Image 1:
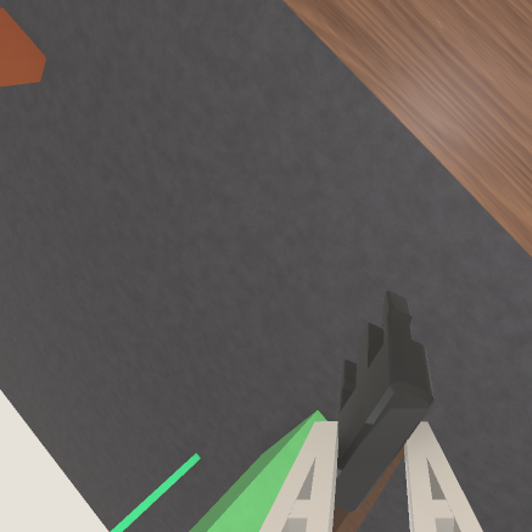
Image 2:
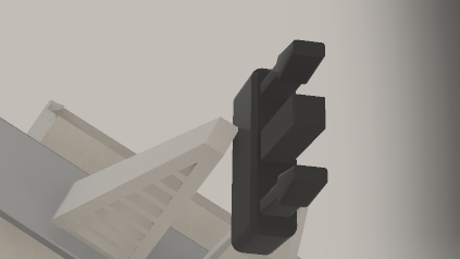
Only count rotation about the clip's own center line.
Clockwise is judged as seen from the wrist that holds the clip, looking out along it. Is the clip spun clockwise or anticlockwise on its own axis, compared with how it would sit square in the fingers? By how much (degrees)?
clockwise, 28 degrees

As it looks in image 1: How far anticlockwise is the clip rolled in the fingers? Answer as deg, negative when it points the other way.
-28

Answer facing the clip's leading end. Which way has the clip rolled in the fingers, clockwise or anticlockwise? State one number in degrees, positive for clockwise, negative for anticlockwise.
-28

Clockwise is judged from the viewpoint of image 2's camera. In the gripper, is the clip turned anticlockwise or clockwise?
anticlockwise
